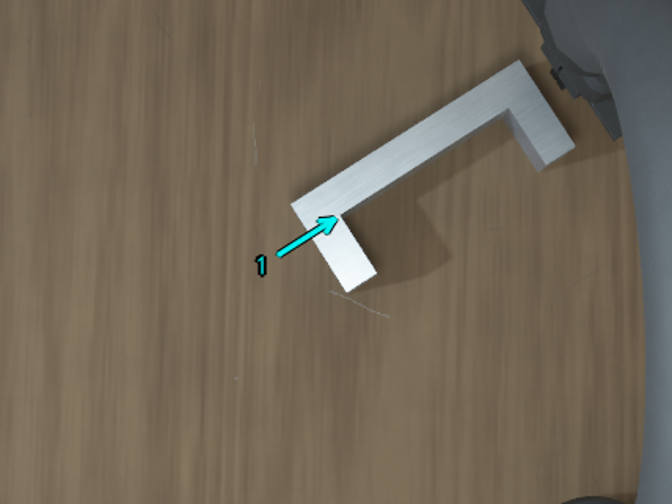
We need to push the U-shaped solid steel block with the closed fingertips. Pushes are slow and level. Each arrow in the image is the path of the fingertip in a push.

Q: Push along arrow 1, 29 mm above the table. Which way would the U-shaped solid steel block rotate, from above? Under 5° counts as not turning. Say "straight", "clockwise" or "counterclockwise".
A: straight
